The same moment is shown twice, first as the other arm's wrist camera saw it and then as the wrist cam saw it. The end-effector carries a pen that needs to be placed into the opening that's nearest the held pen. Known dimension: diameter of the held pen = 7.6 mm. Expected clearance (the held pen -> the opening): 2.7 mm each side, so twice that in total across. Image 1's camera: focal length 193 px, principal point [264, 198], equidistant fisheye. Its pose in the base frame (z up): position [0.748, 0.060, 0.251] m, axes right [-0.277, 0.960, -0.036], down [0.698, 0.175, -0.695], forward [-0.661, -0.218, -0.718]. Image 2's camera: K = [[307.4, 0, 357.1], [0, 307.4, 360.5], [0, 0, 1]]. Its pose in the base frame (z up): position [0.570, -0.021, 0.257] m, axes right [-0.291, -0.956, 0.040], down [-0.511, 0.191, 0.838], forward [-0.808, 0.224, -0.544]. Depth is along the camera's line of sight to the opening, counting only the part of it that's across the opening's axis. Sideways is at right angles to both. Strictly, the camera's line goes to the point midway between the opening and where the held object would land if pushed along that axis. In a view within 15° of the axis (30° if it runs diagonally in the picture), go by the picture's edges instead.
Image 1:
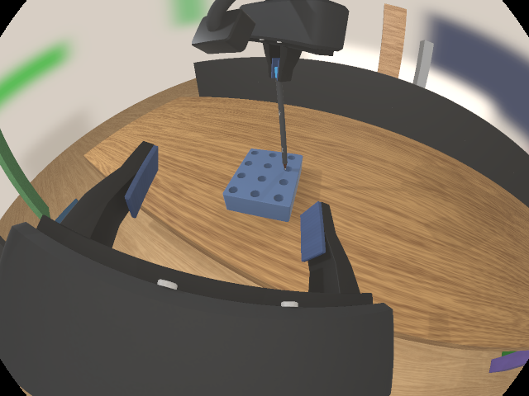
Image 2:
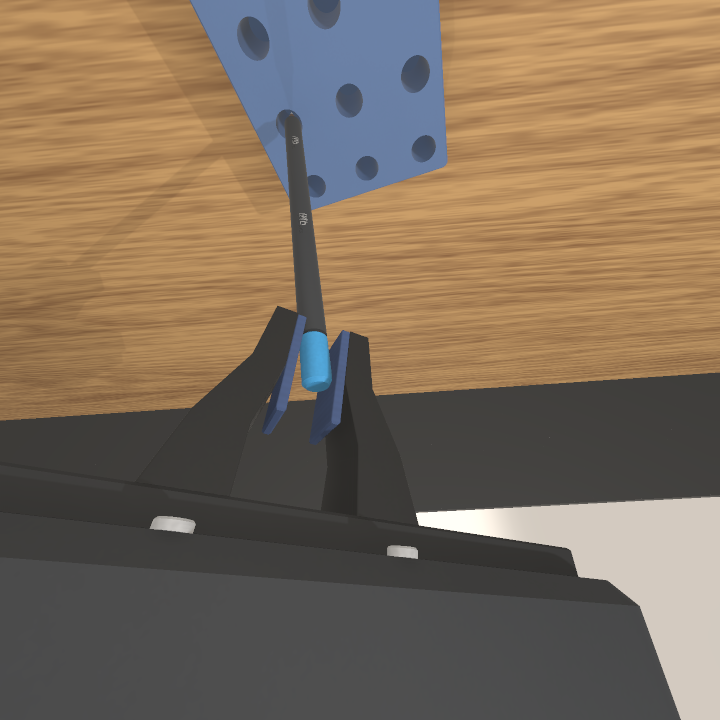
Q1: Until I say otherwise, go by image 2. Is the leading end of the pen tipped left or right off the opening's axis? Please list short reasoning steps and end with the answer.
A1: Leading end at [291, 113]
50 mm back along its center line: [296, 168]
If it were straight, that would be at [282, 163]
The difference has a component of 15.7 px right
At about 2.66 px/mm, that's 15.7 / 2.66 = 5.9 mm
Its tail end leans asin(5.9 / 50) = 7° that way, so its leading end points left
Answer: left

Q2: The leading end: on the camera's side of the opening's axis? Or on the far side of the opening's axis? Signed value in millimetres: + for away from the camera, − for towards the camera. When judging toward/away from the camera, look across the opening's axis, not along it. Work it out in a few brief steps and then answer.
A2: Image 2: leading end at [291, 113], opening at [289, 125]
Image 1: leading end at [285, 169], opening at [288, 168]
Let g be the gap along the axis, d the offset away from image 2's camera, and s the offset to the right in image 2
s ≈ 0.1 mm
In image 2 it looks -4.9 mm out along the axis: 0.36 g + 0.93 d = -4.9
In image 1 it looks -2.0 mm out along the axis: 0.8 g + 0.4 d + 0.45 s = -2.0
Solving: g = 0.1 mm, d = -5.3 mm
Answer: -5.3

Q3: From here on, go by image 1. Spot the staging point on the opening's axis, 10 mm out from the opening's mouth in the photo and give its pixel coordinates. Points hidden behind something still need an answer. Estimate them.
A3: [288, 163]

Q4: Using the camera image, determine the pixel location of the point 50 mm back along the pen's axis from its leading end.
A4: [283, 139]

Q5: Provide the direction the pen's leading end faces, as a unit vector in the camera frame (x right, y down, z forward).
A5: [0.11, 0.76, 0.65]

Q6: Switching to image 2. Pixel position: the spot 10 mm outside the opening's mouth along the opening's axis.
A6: [287, 134]

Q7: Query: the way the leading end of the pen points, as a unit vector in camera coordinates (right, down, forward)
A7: [-0.15, -0.85, 0.50]

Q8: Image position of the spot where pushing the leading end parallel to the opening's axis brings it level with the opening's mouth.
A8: [291, 113]

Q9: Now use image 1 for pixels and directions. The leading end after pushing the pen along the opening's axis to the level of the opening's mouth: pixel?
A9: [285, 170]
